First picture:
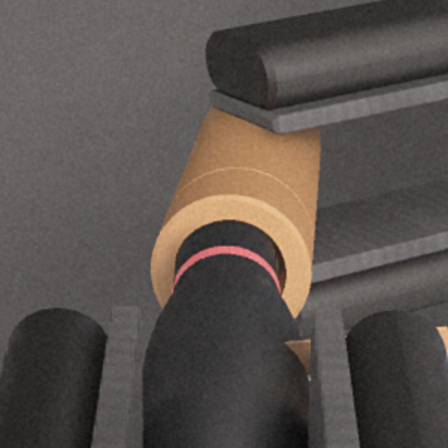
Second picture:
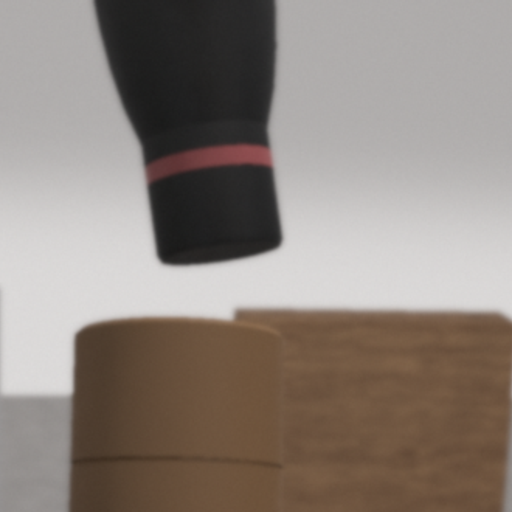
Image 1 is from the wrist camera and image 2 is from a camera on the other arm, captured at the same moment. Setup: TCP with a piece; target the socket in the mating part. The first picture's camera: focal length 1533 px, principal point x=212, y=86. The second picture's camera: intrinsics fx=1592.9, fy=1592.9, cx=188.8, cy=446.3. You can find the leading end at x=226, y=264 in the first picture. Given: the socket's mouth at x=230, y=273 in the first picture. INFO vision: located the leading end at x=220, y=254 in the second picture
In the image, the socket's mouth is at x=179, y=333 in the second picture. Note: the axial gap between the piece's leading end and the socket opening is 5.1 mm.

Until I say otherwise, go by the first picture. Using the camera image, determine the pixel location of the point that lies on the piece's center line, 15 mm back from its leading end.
x=225, y=363
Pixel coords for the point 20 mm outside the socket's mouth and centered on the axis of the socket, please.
x=208, y=367
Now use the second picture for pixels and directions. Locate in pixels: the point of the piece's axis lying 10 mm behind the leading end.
x=199, y=101
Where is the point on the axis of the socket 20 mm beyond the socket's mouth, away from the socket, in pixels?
x=186, y=30
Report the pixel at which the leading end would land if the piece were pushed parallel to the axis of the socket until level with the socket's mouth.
x=219, y=333
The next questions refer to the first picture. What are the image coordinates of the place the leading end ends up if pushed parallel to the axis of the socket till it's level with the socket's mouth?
x=231, y=244
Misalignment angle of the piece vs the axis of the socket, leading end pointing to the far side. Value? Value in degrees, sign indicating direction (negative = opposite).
-7.7
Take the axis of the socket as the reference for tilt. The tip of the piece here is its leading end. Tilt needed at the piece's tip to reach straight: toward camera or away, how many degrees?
Away, 7.7°
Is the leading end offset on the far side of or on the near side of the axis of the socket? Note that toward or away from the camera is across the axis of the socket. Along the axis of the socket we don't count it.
Near side
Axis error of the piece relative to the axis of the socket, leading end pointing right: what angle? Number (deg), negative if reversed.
-6.1
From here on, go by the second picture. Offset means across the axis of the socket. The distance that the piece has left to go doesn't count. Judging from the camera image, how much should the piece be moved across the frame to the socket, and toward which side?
3 mm toward the left
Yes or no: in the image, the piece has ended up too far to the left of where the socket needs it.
No
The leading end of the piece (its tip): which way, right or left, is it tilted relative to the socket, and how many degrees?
Right, 9.2°
